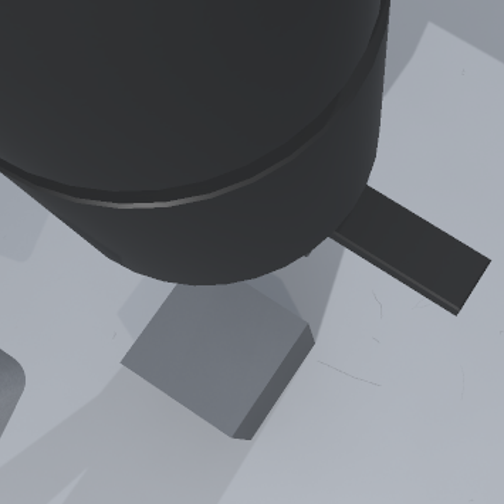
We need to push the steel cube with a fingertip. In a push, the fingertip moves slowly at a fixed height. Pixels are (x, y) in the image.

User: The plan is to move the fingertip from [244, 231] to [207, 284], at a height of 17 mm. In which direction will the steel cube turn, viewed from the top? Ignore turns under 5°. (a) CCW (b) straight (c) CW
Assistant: a

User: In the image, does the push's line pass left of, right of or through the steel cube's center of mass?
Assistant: Left of it

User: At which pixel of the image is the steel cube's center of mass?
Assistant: [226, 352]

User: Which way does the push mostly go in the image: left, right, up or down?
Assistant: down
